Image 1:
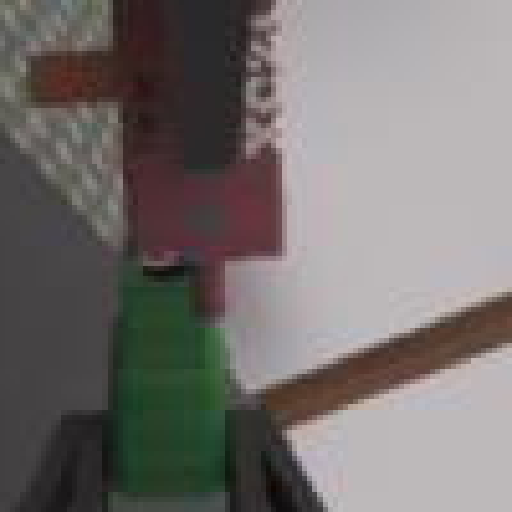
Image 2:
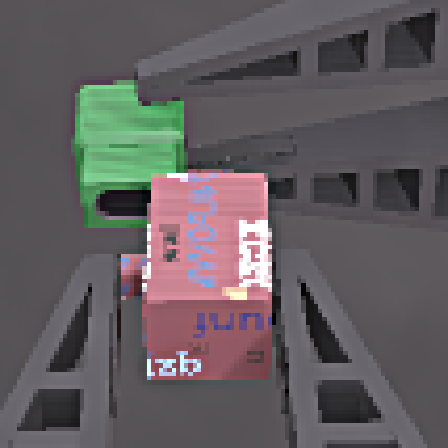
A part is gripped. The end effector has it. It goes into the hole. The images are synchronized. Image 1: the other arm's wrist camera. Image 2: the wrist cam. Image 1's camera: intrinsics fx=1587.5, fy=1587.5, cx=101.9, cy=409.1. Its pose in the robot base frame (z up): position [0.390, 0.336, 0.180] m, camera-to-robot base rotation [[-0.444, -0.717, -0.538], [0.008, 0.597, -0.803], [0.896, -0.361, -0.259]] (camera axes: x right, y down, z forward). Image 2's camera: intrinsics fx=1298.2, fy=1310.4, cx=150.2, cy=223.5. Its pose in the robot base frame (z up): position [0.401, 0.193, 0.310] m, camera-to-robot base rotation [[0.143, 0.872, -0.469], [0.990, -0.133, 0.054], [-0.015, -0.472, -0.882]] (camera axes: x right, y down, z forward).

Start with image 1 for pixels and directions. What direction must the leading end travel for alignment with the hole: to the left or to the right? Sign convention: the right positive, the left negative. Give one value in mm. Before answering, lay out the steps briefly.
Leading end at (208, 305), hole at (163, 260)
Gap along the axis ≈ 0.3 mm
Pushed straight in, it lands at (208, 308)
Its miss has a component of 44.4 px to the right
Scale that way ≈ 10.35 px/mm
Offset = 44.4 / 10.35 = 4.3 mm
=> -4.3

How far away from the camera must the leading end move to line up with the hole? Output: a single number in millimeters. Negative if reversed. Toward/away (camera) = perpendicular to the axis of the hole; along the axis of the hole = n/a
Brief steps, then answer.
Image 1: leading end at (208, 305), hole at (163, 260)
Image 2: leading end at (209, 179), hole at (129, 204)
Let g be the gap along the axis, d the offset away from image 1's camera, and s the offset to the right in image 1
s ≈ 4.3 mm
In image 1 it looks -4.3 mm out along the axis: 0.92 g + 0.4 d - 0.01 s = -4.3
In image 2 it looks 11.1 mm across the axis (right is positive): -1.0 d - 0.07 s = 11.1
Solving: g = 0.3 mm, d = -11.4 mm
=> 11.4

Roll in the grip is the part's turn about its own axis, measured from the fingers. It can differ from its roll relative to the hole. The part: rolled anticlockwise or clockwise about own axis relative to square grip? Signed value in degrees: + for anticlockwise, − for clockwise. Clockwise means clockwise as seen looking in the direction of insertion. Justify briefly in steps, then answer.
Across its leading end, its midline runs from (191, 306) to (226, 304)
Square in the fingers, that would run from (191, 306) to (226, 304)
So it's rolled about 0°
=> 0
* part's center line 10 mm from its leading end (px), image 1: (203, 204)
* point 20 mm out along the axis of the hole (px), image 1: (159, 64)
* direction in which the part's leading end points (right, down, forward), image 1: [0.08, 0.89, 0.45]
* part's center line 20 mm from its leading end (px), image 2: (208, 278)
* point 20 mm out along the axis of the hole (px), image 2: (126, 299)
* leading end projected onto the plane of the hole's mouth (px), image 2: (209, 178)

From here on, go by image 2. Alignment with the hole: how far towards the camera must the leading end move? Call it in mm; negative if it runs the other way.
-4.5

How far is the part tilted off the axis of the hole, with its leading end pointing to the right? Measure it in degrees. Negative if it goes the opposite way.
2

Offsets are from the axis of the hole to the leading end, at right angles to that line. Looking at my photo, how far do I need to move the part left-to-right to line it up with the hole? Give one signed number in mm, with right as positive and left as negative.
-11.3 mm

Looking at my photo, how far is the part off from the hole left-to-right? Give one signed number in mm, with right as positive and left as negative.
+11.3 mm
